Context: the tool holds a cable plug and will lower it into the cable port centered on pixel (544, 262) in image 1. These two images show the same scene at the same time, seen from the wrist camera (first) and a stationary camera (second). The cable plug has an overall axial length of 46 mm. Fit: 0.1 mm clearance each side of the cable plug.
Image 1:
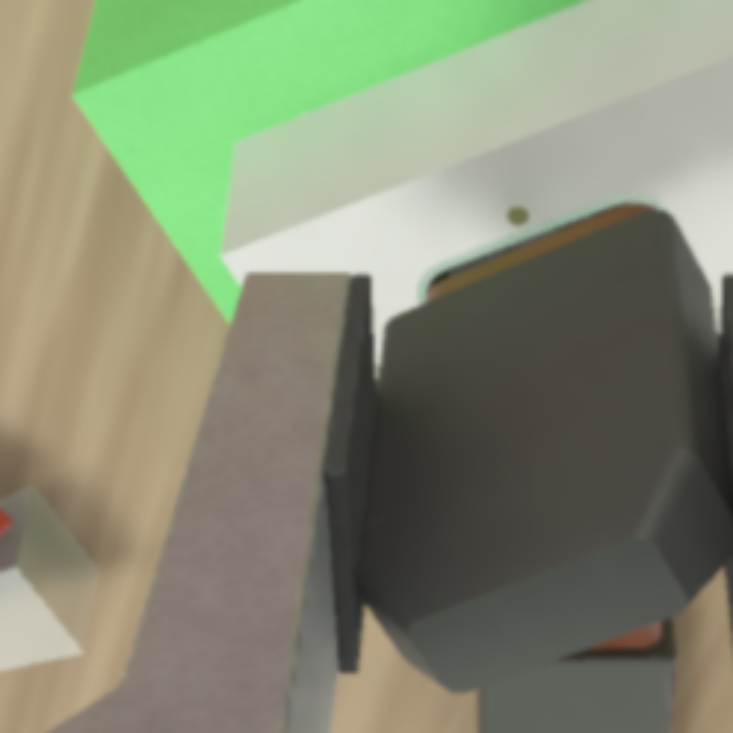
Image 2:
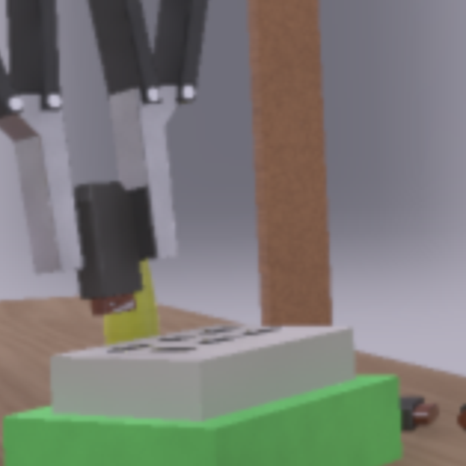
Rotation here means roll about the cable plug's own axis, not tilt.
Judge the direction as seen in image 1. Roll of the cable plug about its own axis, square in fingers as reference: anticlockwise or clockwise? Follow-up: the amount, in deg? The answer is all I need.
Anticlockwise, 26 degrees
